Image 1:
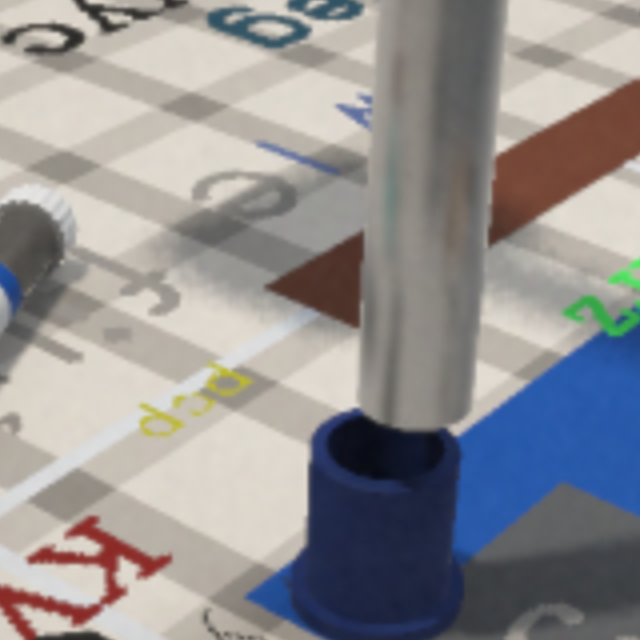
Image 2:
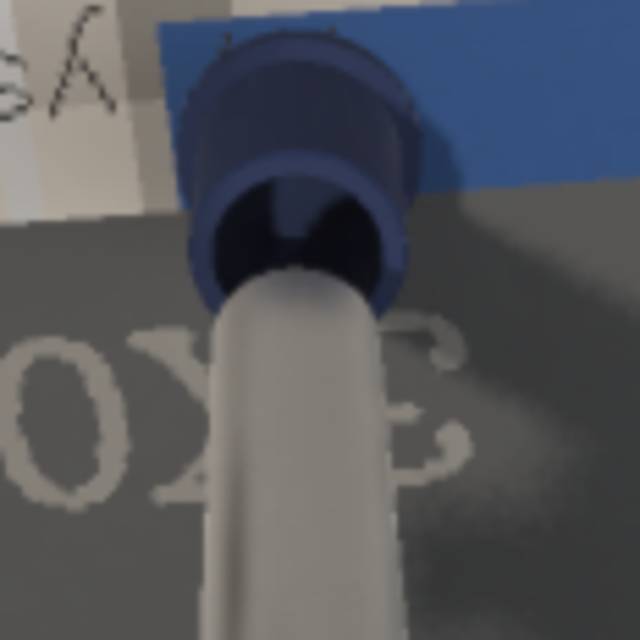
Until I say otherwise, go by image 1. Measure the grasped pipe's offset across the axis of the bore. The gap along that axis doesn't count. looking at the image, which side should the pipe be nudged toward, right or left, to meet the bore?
left

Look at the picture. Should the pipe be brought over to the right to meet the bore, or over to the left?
left

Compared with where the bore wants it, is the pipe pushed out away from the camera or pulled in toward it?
Pulled in

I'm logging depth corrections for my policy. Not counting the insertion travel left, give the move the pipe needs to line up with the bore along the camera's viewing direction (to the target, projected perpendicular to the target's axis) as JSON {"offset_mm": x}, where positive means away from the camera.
{"offset_mm": 2.7}

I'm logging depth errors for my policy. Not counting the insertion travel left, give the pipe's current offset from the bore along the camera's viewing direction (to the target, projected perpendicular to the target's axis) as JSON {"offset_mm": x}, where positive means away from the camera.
{"offset_mm": -2.7}

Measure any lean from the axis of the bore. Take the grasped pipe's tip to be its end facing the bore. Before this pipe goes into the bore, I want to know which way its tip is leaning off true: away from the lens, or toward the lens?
Toward the lens

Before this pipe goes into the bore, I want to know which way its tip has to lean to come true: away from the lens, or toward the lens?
Away from the lens

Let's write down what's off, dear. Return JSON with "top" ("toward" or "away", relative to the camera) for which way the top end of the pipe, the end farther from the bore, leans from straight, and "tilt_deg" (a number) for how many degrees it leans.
{"top": "away", "tilt_deg": 2}
